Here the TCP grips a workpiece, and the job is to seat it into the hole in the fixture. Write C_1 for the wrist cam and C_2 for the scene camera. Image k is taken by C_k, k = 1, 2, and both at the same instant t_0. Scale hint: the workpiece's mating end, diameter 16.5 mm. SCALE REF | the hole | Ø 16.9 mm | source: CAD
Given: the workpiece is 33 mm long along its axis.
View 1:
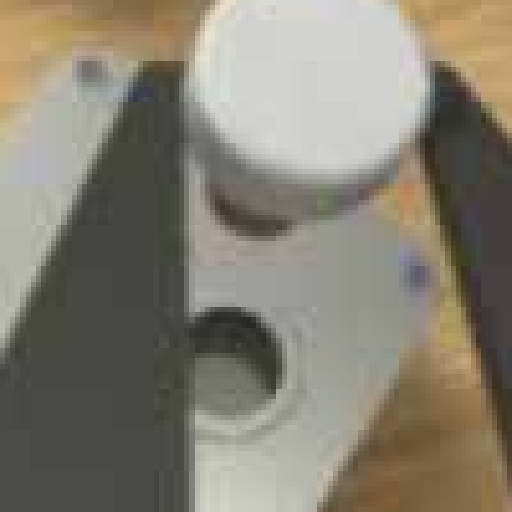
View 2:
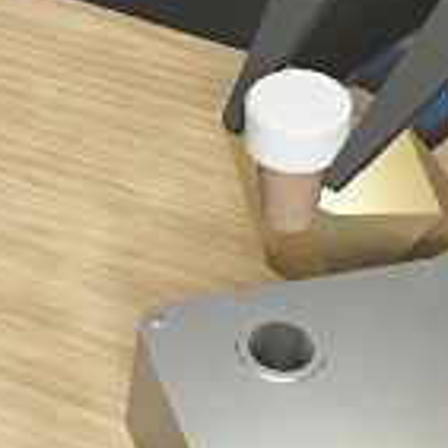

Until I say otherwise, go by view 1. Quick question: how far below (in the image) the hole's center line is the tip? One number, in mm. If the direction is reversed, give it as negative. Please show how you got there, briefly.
Tip at (256, 188), hole at (226, 362)
Gap along the axis ≈ 52.1 mm
Pushed straight in, it lands at (233, 304)
Its miss has a component of 58.4 px up in the image
Scale that way ≈ 6.61 px/mm
Offset = 58.4 / 6.61 = 8.8 mm
So: -8.8
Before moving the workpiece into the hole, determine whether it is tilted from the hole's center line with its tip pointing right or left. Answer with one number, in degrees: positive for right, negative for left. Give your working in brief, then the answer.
Tip at (256, 188)
30 mm back along its center line: (310, 82)
If it were straight, that would be at (277, 84)
The difference has a component of 32.5 px right
At about 10.35 px/mm, that's 32.5 / 10.35 = 3.1 mm
Its rear end leans asin(3.1 / 30) = 6° that way, so its tip points left
So: -6
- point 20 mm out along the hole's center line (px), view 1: (234, 329)
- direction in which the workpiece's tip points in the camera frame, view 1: [-0.11, 0.41, 0.91]
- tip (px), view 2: (289, 214)
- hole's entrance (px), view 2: (280, 346)
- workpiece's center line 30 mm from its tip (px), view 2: (297, 111)
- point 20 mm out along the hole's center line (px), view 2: (293, 292)
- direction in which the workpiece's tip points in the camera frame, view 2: [0.05, 0.70, 0.71]
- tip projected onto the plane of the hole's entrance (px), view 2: (256, 363)
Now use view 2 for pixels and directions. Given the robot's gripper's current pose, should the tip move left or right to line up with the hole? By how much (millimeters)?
right, 5.0 mm
